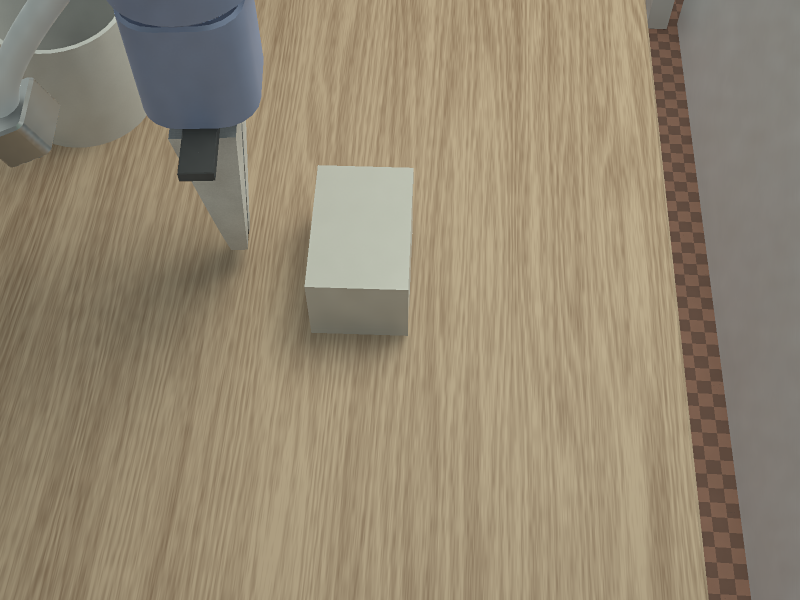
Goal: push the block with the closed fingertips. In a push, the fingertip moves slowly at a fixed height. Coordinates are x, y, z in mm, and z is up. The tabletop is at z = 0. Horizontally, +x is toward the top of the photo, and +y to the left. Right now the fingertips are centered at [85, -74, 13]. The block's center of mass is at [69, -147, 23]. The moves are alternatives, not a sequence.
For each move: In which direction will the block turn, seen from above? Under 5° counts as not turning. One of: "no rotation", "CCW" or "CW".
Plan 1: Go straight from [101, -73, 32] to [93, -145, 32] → CW
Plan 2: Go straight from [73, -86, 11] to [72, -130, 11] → no rotation
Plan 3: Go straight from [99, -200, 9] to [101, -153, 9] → CCW
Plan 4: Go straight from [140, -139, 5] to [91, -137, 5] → CCW
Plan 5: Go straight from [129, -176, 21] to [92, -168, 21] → CW
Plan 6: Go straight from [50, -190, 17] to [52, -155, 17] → CW
